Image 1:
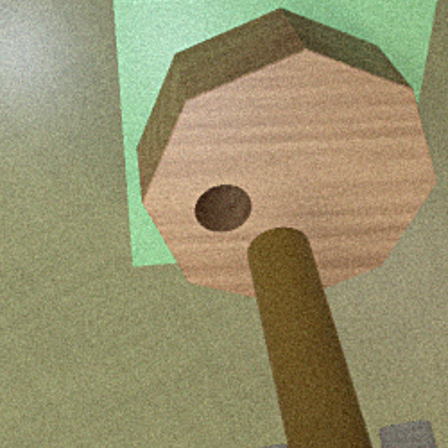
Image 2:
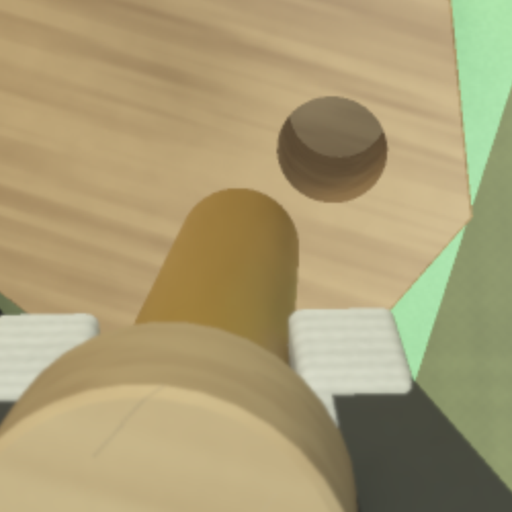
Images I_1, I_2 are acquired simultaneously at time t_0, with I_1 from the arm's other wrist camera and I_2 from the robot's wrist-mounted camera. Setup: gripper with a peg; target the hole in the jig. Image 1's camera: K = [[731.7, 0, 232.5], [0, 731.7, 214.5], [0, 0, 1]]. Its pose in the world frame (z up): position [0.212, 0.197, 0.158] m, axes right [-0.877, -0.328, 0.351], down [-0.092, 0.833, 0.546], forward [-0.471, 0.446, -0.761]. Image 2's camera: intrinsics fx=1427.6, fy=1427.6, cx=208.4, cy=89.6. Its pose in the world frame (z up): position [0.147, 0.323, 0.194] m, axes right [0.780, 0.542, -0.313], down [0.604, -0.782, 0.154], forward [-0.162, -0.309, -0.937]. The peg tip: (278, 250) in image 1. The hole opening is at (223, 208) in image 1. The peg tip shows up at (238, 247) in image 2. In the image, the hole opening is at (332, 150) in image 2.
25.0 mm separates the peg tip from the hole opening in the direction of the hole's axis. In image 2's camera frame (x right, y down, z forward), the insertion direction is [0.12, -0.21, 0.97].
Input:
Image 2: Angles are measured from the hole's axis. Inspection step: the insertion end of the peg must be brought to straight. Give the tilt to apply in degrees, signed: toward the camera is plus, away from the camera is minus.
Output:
7°
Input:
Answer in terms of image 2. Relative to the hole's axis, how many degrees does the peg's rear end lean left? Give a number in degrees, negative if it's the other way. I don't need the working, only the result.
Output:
-1
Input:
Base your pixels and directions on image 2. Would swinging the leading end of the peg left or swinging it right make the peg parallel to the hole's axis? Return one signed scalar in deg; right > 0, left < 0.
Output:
1
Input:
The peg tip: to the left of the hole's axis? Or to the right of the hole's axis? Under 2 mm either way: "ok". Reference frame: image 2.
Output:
Left
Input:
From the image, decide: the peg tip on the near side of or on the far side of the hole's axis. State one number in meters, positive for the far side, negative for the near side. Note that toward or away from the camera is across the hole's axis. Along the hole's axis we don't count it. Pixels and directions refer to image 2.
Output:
0.0061
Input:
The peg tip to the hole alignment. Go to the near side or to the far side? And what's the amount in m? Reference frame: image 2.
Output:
0.0061 m to the near side
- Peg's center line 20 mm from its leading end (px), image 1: (299, 329)
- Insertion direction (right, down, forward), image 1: [-0.16, -0.57, 0.81]
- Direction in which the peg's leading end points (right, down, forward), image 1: [-0.14, -0.67, 0.73]
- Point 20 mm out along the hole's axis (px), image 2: (324, 197)
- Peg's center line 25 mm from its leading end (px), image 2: (222, 307)
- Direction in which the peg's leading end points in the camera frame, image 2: [0.08, -0.10, 0.99]
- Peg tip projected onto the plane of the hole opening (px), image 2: (259, 182)
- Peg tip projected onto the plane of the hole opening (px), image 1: (255, 183)
